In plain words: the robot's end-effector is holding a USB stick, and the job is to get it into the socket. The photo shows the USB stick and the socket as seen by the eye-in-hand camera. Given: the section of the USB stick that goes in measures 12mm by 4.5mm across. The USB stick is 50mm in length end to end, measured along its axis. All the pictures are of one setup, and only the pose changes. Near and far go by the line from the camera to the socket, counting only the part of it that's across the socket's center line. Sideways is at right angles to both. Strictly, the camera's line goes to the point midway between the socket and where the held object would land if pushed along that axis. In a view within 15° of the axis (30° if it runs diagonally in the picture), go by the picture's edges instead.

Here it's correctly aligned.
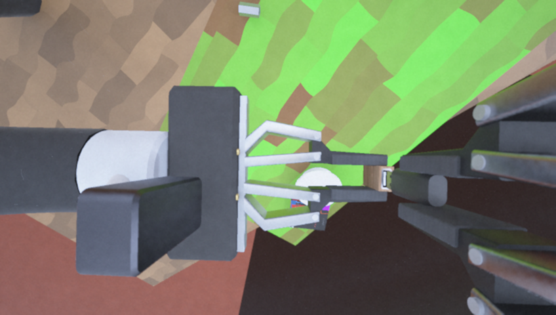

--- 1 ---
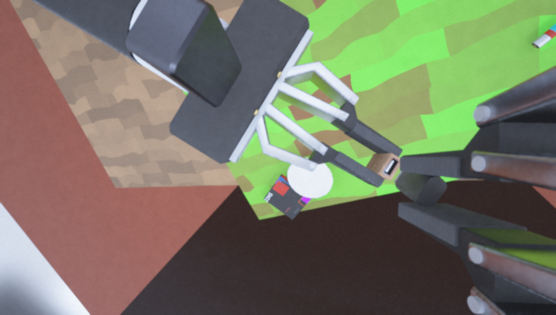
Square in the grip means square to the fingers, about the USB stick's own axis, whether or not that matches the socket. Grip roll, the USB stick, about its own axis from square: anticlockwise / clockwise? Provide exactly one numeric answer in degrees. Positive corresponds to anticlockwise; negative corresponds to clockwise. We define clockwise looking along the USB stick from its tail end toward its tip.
-30

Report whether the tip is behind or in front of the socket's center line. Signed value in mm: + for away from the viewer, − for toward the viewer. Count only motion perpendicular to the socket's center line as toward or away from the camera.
+2

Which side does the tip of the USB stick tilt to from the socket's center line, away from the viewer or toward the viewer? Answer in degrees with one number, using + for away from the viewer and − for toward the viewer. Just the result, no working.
+11
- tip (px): (401,176)
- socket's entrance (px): (391,166)
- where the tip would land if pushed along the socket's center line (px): (392,174)

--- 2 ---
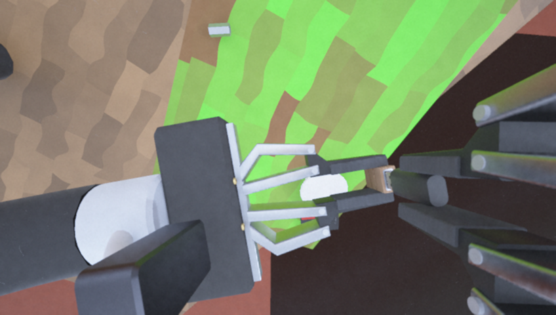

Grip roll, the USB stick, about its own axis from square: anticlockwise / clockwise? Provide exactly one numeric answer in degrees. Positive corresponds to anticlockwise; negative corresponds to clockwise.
+11

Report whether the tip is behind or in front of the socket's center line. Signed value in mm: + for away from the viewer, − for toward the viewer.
0

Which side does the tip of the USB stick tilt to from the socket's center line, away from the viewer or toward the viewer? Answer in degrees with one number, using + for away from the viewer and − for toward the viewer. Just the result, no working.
0
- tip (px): (390,179)
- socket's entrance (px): (389,179)
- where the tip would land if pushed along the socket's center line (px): (389,179)

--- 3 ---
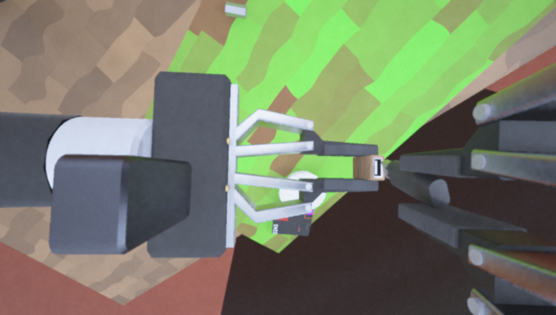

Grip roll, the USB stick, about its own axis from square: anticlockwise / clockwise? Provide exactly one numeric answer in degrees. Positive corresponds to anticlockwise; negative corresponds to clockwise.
+22

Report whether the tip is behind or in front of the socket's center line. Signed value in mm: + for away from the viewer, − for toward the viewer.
+2

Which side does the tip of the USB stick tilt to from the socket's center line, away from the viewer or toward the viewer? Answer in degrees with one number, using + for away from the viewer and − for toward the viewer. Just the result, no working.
0
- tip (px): (386,168)
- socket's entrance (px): (377,167)
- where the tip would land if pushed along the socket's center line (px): (379,168)

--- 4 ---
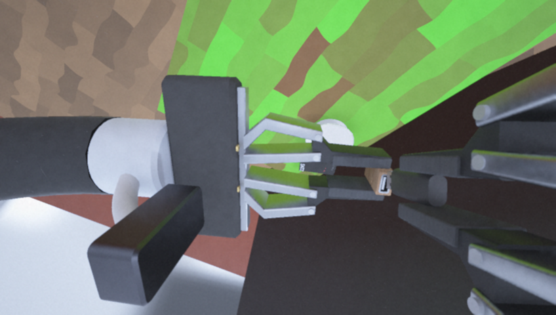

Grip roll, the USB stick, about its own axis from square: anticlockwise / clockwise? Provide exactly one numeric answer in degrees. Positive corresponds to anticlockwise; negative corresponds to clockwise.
0

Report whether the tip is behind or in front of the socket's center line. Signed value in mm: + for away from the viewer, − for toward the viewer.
-2

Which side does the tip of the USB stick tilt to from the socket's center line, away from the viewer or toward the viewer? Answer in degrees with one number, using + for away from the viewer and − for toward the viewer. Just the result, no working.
+13
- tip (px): (390,179)
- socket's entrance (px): (385,184)
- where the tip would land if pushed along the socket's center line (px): (388,178)

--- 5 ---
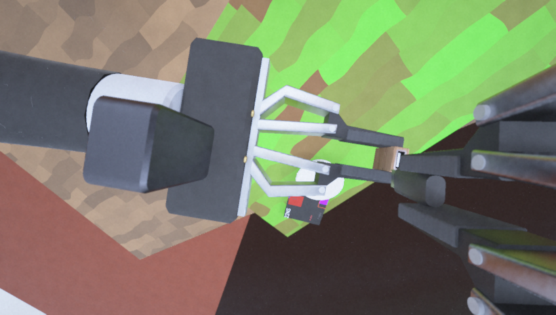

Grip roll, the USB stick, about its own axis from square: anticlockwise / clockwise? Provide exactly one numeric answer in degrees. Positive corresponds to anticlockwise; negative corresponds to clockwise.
0

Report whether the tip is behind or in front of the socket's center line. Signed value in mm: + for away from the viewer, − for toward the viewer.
-3

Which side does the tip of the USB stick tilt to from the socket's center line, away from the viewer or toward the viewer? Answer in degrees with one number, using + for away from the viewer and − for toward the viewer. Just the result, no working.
+4
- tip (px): (394,178)
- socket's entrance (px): (400,160)
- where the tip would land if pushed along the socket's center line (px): (393,177)

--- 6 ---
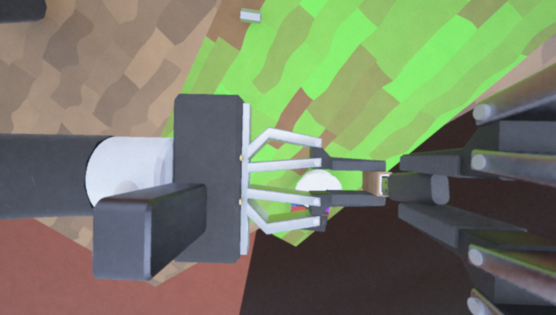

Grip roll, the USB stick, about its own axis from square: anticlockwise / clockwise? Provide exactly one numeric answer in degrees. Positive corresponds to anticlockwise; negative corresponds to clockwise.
+1

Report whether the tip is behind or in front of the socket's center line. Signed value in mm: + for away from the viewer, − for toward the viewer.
-5

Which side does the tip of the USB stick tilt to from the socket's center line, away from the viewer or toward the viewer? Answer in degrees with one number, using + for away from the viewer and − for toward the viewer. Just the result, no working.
-3
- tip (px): (384,186)
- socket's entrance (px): (384,184)
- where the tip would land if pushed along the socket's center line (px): (377,184)

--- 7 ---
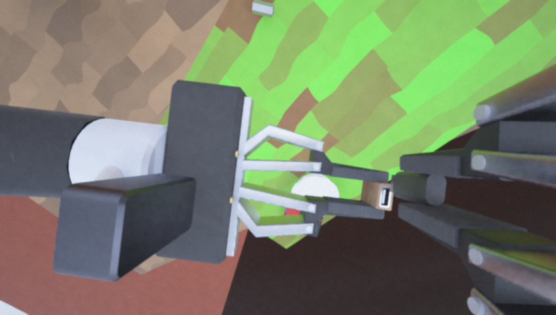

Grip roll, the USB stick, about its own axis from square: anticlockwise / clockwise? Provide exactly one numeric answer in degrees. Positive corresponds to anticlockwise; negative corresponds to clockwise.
-6

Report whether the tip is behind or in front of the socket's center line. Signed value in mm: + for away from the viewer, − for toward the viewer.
+2

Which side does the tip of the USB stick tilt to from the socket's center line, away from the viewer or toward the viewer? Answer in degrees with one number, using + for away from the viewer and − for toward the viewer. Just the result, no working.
+5
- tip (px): (393,183)
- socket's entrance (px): (385,196)
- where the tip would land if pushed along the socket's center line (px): (392,183)
